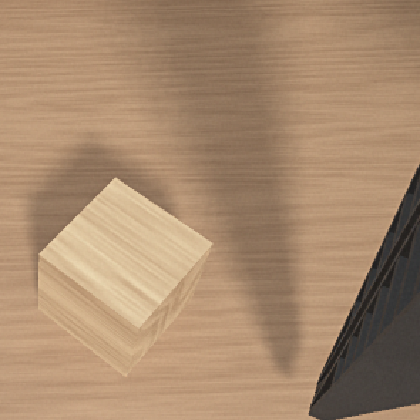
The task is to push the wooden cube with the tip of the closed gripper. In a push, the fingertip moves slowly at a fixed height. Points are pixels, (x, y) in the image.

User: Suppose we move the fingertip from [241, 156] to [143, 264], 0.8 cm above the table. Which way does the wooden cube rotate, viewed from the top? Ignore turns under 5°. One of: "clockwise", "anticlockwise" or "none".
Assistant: none
